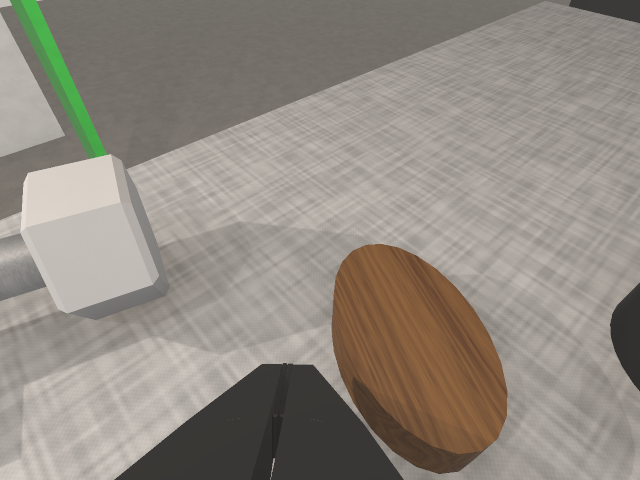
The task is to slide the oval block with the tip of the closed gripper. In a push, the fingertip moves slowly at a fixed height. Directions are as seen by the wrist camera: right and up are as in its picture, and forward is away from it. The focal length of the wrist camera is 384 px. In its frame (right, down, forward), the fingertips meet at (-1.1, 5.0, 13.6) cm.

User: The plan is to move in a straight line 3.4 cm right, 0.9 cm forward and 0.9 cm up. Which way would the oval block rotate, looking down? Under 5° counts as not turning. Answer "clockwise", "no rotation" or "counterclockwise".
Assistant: no rotation

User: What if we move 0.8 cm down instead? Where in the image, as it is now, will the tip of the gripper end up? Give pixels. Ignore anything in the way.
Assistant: (287, 404)

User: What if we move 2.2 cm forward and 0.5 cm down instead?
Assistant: (292, 373)
